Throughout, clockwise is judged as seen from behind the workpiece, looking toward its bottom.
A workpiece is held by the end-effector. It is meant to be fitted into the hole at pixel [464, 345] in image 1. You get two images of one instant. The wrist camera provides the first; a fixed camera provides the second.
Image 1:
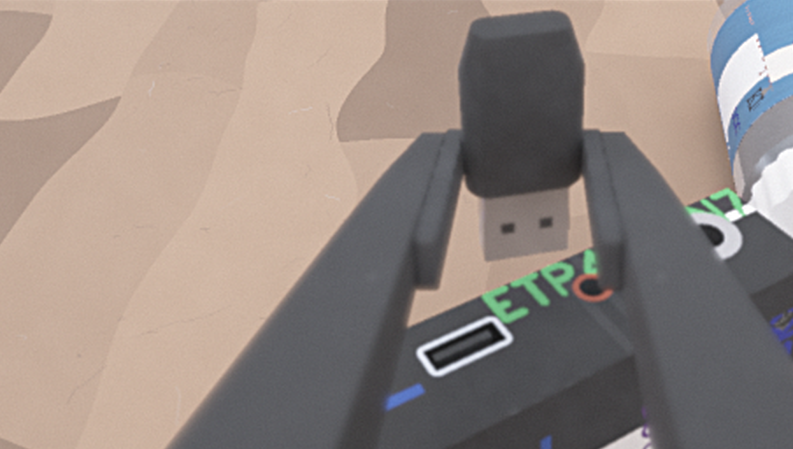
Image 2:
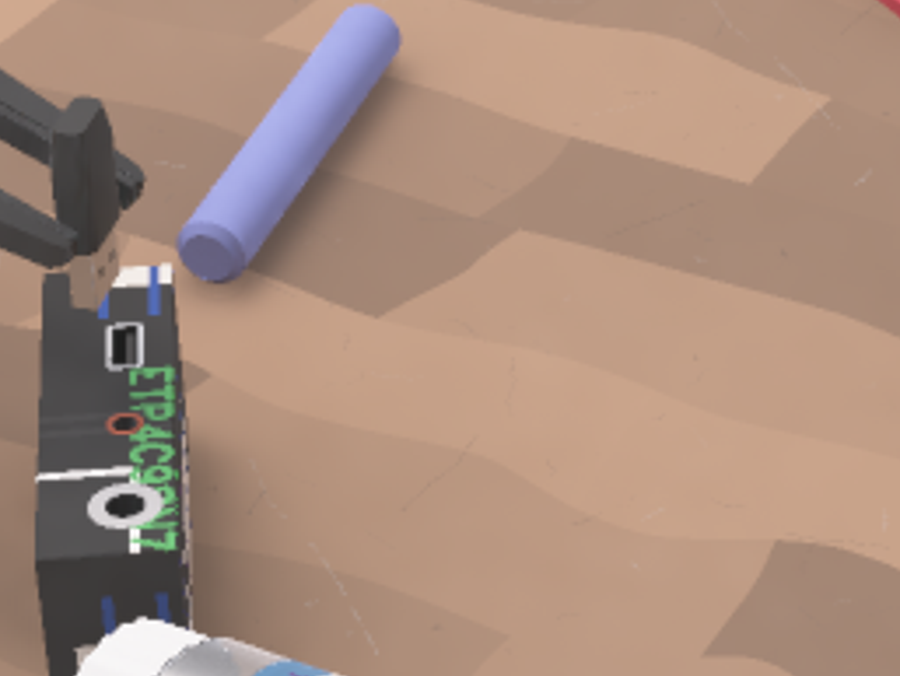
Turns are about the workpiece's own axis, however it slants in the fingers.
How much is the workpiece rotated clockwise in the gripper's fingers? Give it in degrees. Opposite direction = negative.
-13.0
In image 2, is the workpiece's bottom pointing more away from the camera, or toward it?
away
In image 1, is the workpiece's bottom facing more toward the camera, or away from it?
away
